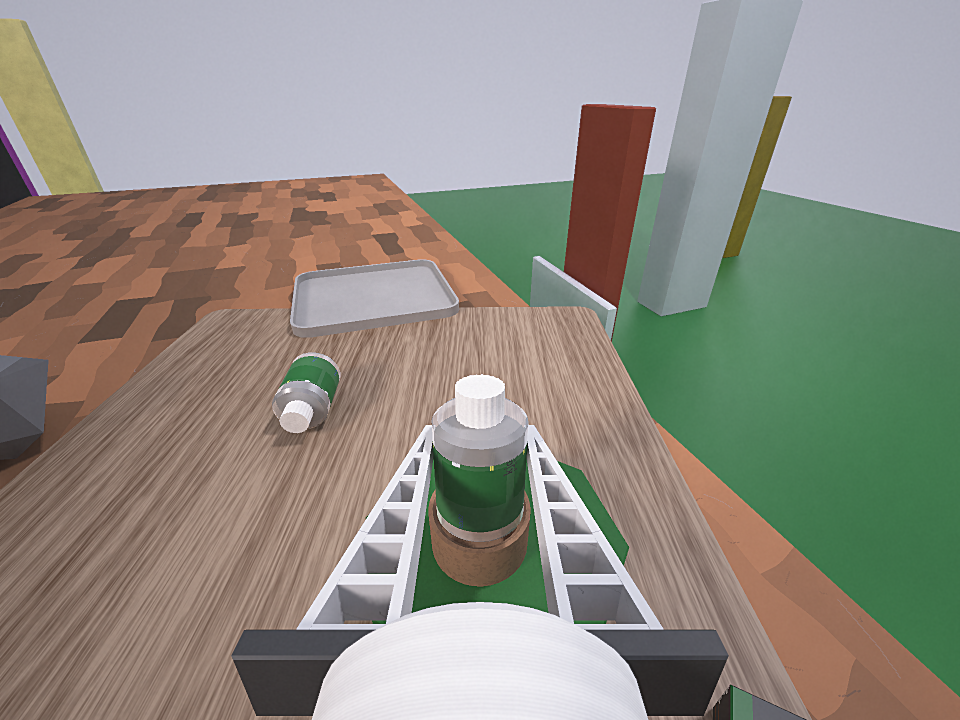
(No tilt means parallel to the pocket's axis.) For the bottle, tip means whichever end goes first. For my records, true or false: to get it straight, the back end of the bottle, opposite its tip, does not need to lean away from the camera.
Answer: True
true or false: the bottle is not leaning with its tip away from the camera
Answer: true
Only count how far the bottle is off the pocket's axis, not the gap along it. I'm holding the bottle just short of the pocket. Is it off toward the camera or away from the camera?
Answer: It's off toward the camera.
